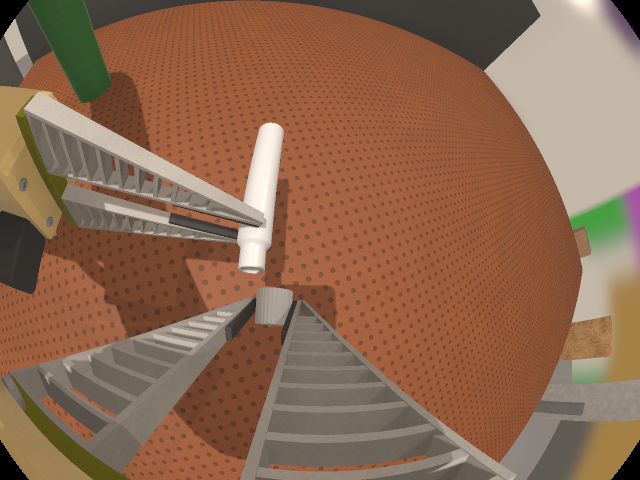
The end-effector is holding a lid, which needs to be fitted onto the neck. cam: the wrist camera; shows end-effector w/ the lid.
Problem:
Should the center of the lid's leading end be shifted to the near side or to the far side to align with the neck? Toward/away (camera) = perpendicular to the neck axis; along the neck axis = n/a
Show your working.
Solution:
Leading end at (274, 291), neck at (251, 270)
Gap along the axis ≈ 7.1 mm
Pushed straight on, it lands at (275, 277)
Its miss has a component of 4.9 px to the far side
Scale that way ≈ 0.56 px/mm
Offset = 4.9 / 0.56 = 8.8 mm
Answer: near side
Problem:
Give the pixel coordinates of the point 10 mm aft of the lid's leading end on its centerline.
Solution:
(273, 311)
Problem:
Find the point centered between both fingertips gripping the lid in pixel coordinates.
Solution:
(275, 303)
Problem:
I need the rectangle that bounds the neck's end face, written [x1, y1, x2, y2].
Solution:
[238, 266, 264, 273]
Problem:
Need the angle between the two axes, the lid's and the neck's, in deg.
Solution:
1°
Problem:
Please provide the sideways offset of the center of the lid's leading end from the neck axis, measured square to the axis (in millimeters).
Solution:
14.6 mm
